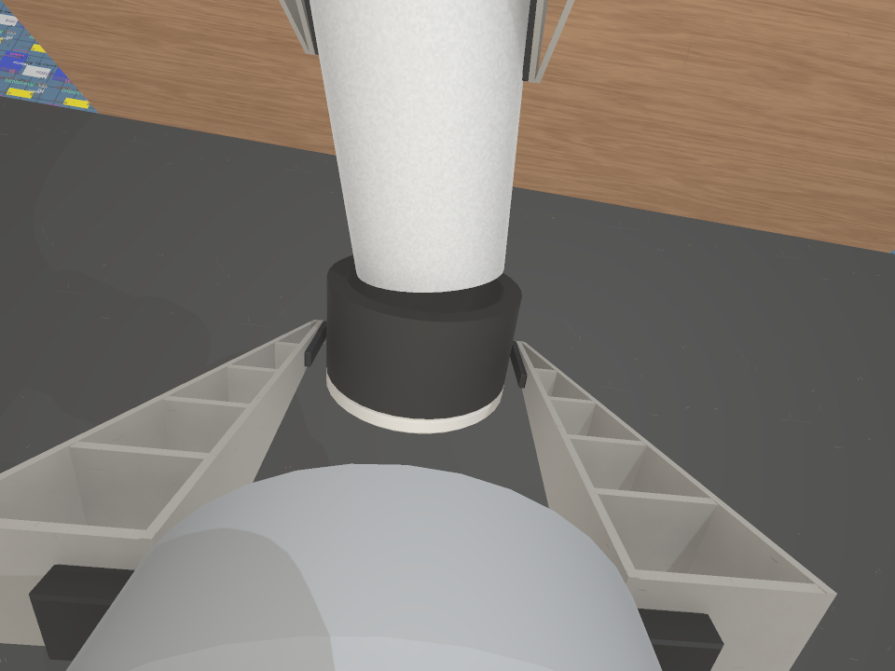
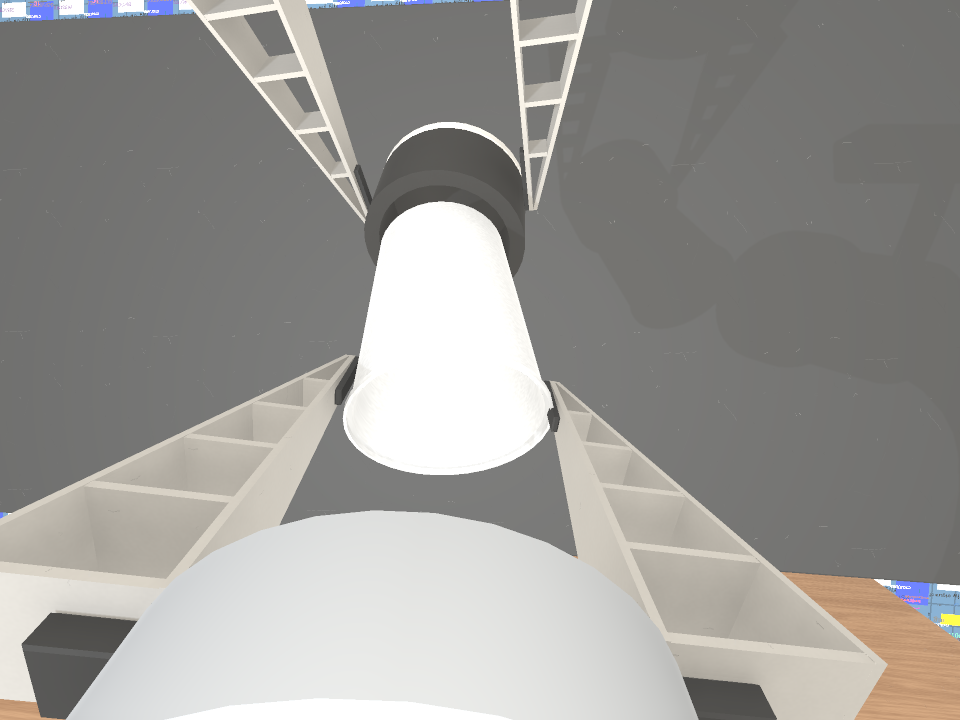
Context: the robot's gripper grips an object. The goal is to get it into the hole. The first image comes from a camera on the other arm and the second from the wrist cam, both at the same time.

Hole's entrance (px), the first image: [426, 279]
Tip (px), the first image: [430, 267]
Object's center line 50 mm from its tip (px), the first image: [425, 116]
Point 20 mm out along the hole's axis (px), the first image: [432, 225]
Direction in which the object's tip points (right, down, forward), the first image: [0.02, 0.91, 0.42]
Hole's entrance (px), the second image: [444, 245]
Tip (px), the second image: [442, 255]
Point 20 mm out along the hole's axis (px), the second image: [439, 274]
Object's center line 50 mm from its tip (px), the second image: [446, 339]
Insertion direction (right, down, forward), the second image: [0.06, -0.75, 0.66]
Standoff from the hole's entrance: 3.9 mm
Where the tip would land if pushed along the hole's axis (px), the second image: [443, 250]
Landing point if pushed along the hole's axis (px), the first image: [429, 277]

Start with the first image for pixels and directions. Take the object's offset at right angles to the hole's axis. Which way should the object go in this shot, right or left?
It should go left.

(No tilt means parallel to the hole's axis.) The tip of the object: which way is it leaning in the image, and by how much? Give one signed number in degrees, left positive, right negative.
-8°

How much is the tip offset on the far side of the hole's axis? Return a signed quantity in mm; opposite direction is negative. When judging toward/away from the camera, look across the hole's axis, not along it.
2.7

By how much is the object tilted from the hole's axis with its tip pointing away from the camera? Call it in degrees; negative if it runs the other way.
-2

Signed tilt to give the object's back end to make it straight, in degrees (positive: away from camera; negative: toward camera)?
-2°

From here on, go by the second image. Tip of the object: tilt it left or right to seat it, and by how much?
Right by 8°
